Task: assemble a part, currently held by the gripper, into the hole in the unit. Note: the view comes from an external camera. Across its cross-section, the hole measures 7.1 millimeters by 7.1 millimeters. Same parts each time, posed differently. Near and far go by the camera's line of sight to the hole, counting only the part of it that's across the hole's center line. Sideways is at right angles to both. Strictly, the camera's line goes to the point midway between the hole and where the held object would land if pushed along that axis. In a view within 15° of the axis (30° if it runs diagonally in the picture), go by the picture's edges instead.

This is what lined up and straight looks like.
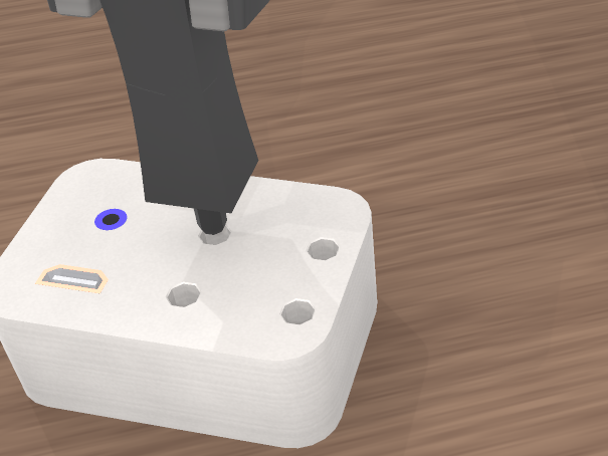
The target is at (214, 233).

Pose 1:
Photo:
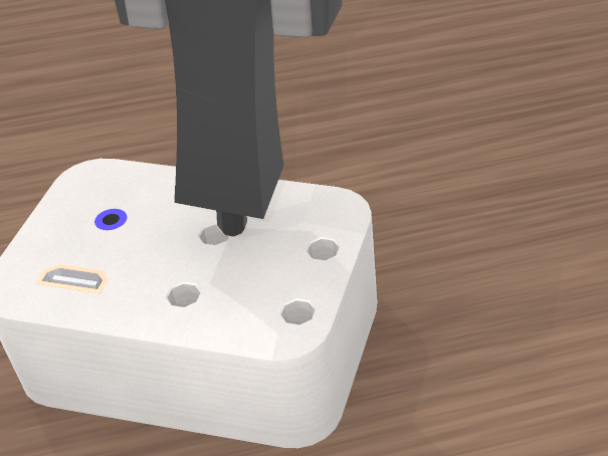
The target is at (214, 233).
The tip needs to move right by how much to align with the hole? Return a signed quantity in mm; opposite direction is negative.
-4
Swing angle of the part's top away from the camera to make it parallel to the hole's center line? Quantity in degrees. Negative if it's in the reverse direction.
+3
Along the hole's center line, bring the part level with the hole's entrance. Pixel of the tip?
(232, 231)

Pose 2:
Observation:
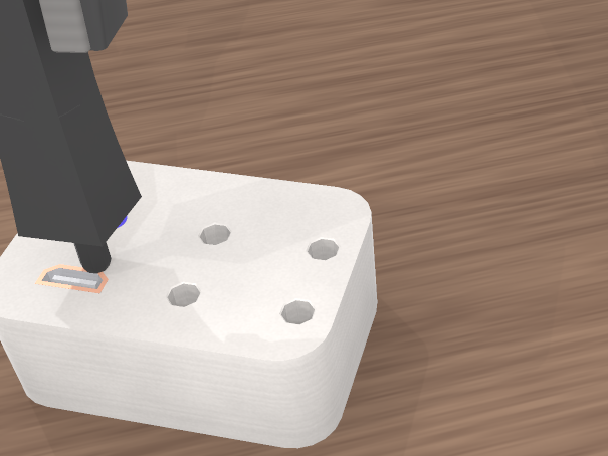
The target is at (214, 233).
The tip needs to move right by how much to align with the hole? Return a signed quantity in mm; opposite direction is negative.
+29
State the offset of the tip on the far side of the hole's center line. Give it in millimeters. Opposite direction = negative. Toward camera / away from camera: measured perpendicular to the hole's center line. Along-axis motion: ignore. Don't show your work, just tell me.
-2
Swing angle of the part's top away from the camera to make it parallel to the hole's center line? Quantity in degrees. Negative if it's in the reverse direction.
-6
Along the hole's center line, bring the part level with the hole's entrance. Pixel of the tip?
(98, 269)

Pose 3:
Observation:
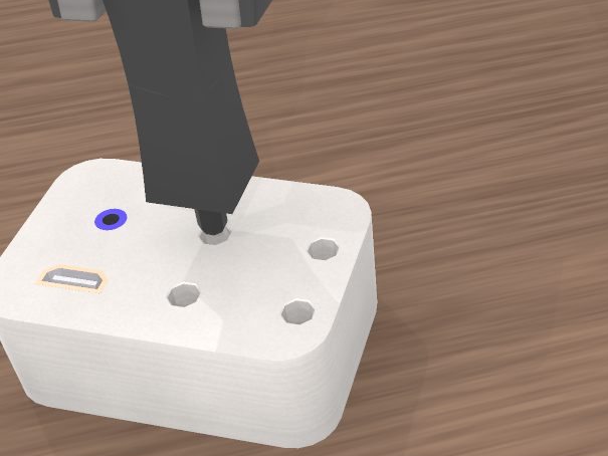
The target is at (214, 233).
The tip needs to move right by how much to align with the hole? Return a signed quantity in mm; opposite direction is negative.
0
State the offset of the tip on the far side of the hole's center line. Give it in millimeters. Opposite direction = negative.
0
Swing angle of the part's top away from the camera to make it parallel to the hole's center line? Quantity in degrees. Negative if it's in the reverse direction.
0
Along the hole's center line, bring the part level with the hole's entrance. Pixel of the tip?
(215, 233)

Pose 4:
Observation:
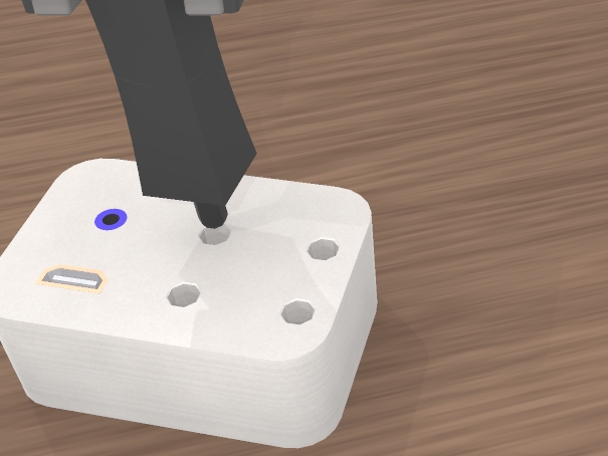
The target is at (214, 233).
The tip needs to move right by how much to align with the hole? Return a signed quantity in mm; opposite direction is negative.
-1
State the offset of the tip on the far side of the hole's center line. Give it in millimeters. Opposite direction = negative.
+2
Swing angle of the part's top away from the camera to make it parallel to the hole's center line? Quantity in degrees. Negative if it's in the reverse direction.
-2
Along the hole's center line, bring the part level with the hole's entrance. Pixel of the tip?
(216, 228)

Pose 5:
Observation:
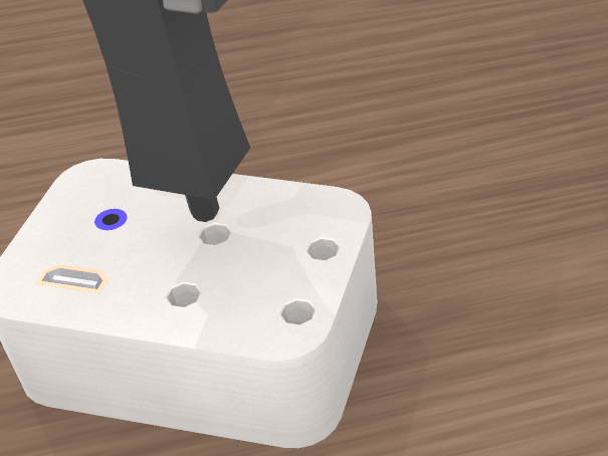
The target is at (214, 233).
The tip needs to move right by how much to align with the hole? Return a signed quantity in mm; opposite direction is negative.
+1
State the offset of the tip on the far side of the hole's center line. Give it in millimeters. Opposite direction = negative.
+1
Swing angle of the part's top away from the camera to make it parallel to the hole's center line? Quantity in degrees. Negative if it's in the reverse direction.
-1
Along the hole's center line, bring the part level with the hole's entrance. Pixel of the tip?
(209, 231)

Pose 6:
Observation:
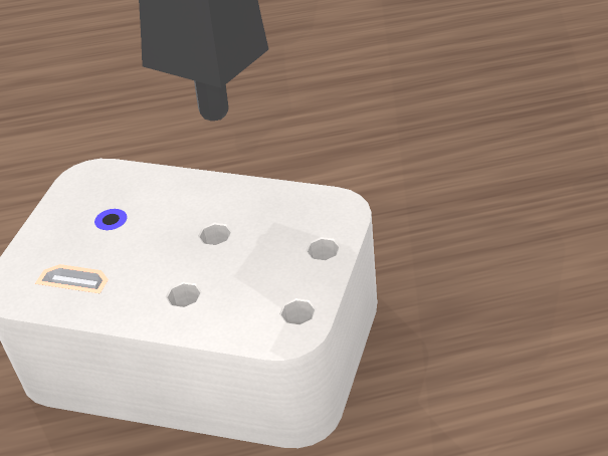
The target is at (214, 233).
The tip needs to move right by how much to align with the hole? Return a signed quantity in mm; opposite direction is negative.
-6
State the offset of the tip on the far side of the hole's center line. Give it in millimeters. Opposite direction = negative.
+11
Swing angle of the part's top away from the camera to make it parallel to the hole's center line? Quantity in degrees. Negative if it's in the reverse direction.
-4
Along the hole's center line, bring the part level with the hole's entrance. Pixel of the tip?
(231, 200)

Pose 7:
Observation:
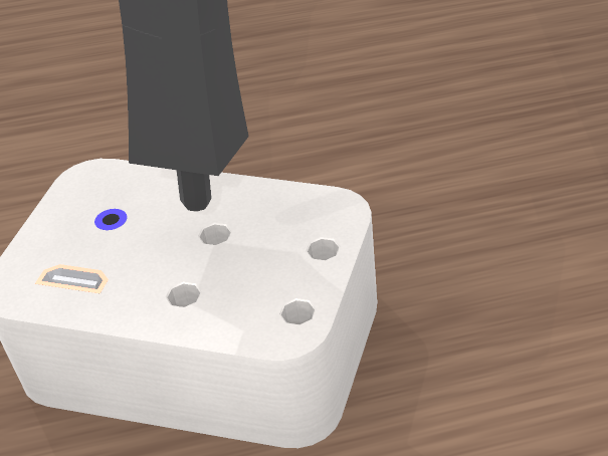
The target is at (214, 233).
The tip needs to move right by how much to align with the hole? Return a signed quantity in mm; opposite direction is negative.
+3
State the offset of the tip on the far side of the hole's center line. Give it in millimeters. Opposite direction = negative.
-2
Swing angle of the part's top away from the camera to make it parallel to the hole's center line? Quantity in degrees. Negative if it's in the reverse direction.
-9
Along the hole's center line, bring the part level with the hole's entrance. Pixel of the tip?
(205, 242)
